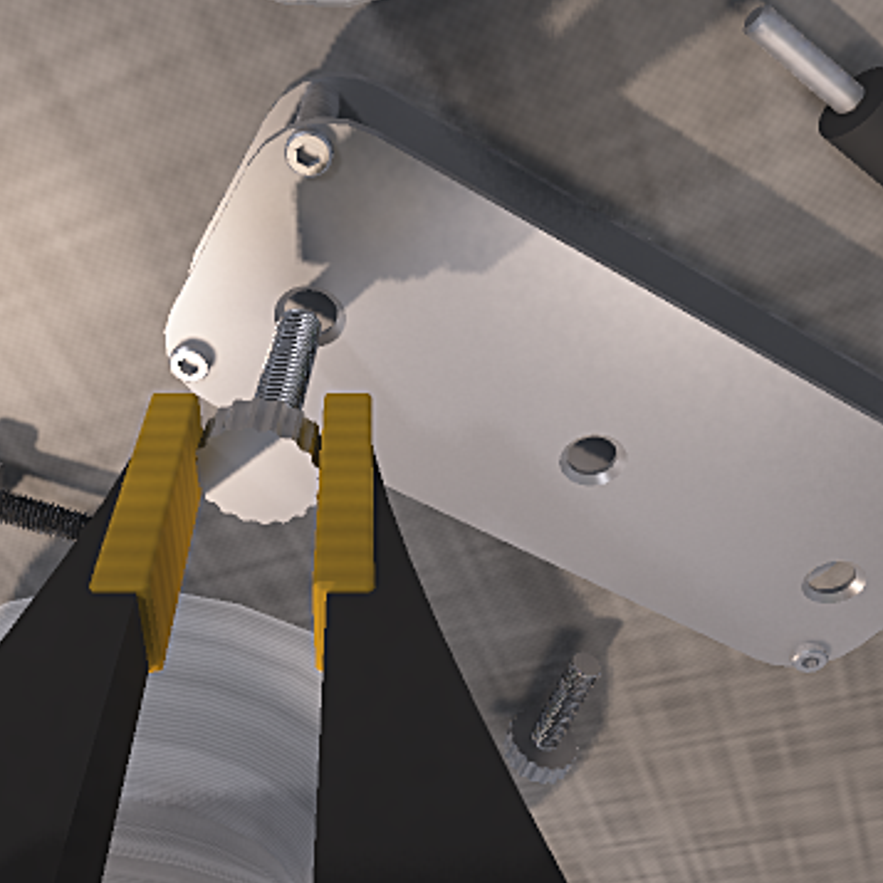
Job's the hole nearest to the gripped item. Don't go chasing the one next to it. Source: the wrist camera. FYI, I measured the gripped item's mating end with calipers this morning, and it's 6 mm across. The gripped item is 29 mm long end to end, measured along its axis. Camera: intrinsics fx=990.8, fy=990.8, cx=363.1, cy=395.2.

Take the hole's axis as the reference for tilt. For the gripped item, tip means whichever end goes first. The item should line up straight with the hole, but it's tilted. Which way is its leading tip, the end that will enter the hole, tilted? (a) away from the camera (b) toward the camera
b
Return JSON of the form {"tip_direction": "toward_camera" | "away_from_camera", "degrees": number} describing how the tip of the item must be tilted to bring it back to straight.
{"tip_direction": "away_from_camera", "degrees": 3}
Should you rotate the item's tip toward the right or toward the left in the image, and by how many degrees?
Toward the left, 3°
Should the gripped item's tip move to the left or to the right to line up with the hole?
Right
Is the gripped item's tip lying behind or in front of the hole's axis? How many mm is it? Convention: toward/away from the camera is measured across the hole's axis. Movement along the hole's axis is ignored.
0.5 mm behind
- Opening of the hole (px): (310, 317)
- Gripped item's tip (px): (300, 325)
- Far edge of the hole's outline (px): (305, 339)
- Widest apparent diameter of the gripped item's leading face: 44 px
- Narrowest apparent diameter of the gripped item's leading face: 35 px
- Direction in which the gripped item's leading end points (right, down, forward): [0.11, -0.62, 0.77]
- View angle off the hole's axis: 32°
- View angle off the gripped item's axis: 36°
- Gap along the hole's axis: 1.7 mm
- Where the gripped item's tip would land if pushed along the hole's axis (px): (301, 318)
